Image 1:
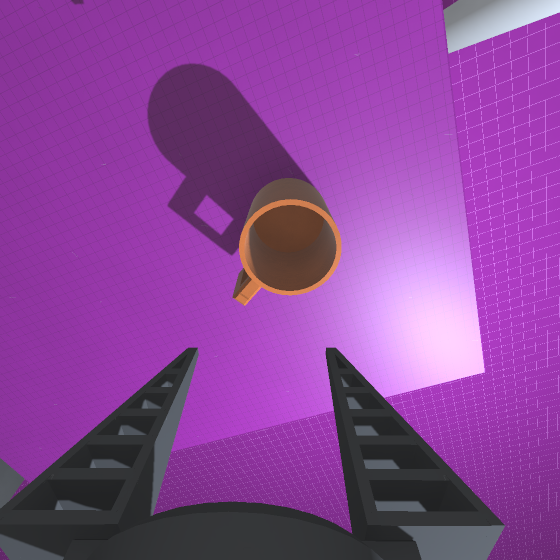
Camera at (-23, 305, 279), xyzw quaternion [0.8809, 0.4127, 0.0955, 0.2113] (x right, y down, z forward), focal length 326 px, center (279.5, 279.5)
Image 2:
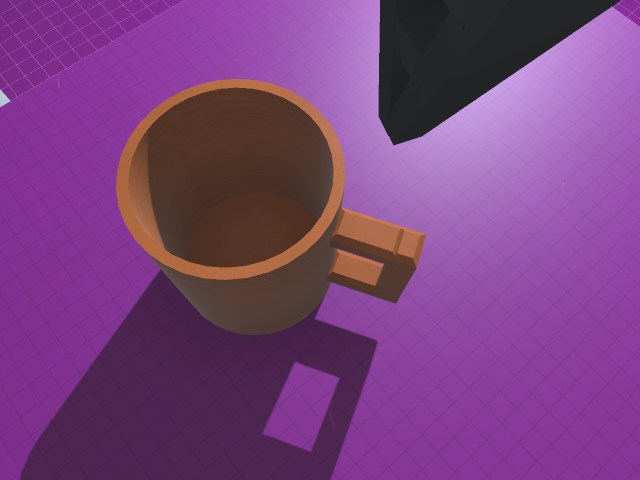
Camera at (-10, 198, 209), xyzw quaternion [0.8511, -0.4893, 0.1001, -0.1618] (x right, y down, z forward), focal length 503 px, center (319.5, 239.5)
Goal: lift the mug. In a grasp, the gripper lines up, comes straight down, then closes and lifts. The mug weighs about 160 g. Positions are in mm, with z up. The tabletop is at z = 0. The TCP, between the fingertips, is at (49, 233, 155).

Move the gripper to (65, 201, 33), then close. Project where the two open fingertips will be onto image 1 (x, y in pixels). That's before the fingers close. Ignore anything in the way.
(217, 290) and (289, 290)

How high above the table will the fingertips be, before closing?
33 mm

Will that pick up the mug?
No
